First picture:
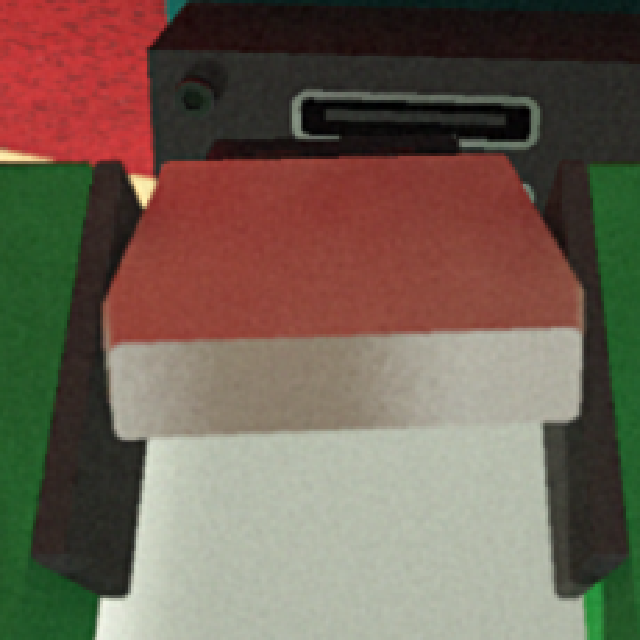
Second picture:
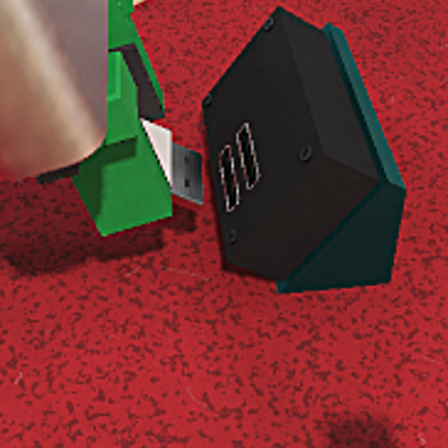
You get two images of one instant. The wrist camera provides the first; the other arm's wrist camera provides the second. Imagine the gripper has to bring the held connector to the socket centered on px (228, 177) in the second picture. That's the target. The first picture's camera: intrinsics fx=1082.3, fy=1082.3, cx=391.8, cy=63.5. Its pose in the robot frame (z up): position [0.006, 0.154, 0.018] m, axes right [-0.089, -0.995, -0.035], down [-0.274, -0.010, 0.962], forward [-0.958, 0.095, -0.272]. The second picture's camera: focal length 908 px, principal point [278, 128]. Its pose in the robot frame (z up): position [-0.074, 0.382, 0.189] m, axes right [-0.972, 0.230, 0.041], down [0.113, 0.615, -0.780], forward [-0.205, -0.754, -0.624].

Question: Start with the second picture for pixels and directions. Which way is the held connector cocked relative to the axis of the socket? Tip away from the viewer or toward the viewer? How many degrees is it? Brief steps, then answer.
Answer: Tip at [199, 182]
10 mm back along its center line: [171, 170]
If it were straight, that would be at [172, 170]
The difference has a component of 1.8 px away from the viewer
At about 1.29 px/mm, that's 1.8 / 1.29 = 1.4 mm
Its rear end leans asin(1.4 / 10) = 8° that way, so its tip points toward the viewer
=> Toward, 8°
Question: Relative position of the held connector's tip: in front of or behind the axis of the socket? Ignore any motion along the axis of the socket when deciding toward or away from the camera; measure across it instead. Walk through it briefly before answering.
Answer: The second picture: tip at [199, 182], socket at [228, 177]
The first picture: tip at [334, 154], socket at [415, 120]
Let g be the gap along the axis, d the offset away from the second picture's camera, and s the offset downward in the second picture
s ≈ 5.2 mm
In the second picture it looks 7.8 mm out along the axis: 0.89 g + 0.45 d = 7.8
In the first picture it looks -8.4 mm across the axis (right is positive): 0.82 d - 0.58 s = -8.4
Solving: g = 12.1 mm, d = -6.6 mm
=> In front
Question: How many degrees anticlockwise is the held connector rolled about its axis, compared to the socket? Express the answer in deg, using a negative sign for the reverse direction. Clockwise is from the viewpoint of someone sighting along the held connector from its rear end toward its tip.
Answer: 1
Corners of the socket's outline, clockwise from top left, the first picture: [299, 97], [532, 104], [530, 142], [300, 135]
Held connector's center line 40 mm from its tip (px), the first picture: [346, 328]
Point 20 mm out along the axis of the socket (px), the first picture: [412, 193]
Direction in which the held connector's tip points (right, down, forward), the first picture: [-0.07, -0.22, 0.97]
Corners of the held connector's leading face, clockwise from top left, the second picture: [202, 153], [203, 204], [197, 213], [196, 161]
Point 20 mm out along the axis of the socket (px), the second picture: [177, 155]
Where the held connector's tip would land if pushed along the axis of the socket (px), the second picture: [231, 195]
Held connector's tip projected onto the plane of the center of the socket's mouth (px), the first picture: [343, 113]
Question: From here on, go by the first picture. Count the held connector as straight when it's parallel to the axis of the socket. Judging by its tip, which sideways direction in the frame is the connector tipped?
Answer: Left
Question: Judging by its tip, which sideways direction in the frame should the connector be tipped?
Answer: Right
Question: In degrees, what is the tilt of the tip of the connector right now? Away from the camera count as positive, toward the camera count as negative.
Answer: +6°
